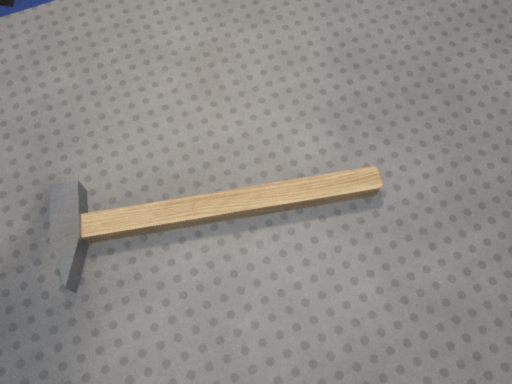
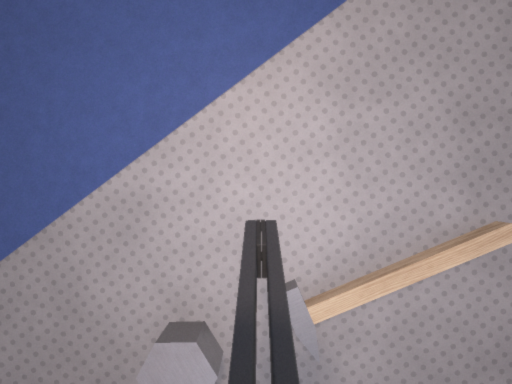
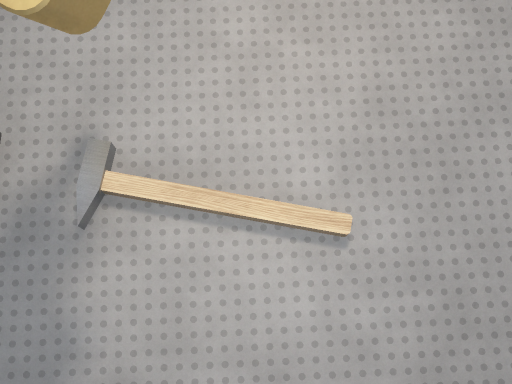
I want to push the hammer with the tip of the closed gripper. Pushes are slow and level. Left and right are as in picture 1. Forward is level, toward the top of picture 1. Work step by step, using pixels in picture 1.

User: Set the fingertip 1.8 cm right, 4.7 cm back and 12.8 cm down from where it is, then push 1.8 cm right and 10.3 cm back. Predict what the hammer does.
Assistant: Center of mass: [96, 223]
Path: [88, 148] to [92, 264]
Looking along the push, its line passes 0.6 cm right of the center of mass.
Pushing on the right turns it counterclockwise.
Answer: It slides, and turns counterclockwise by about 35° (seen from above).
